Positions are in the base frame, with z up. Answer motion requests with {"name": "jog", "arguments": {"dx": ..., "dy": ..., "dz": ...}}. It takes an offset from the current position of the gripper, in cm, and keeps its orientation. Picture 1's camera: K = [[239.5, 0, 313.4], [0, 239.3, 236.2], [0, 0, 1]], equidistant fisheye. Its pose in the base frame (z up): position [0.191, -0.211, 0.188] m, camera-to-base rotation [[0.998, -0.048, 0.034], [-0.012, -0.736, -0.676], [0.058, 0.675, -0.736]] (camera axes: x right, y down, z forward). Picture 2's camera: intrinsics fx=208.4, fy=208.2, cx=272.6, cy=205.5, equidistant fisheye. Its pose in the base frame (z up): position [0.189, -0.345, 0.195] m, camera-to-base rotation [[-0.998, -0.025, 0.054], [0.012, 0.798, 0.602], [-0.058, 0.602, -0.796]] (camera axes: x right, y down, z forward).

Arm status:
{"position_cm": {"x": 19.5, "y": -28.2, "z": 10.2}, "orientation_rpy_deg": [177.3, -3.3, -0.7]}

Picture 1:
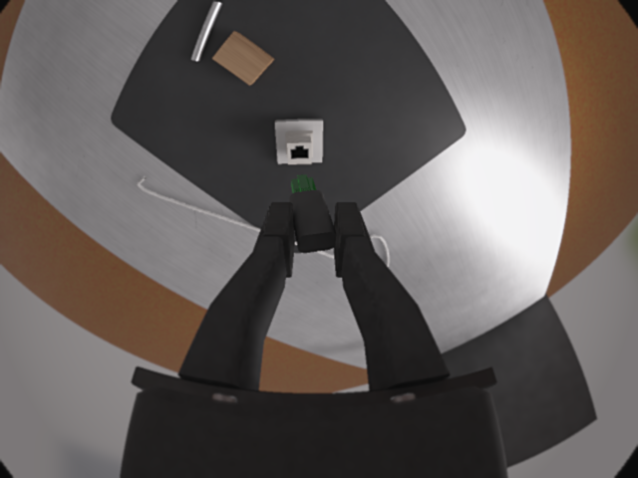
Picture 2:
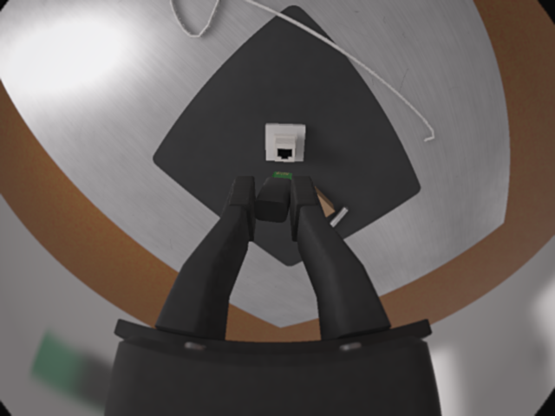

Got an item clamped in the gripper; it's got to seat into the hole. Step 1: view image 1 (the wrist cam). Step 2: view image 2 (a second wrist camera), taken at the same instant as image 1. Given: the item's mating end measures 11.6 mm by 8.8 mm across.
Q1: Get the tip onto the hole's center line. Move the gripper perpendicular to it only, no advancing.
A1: {"name": "jog", "arguments": {"dx": -0.1, "dy": 0.0, "dz": 0.0}}
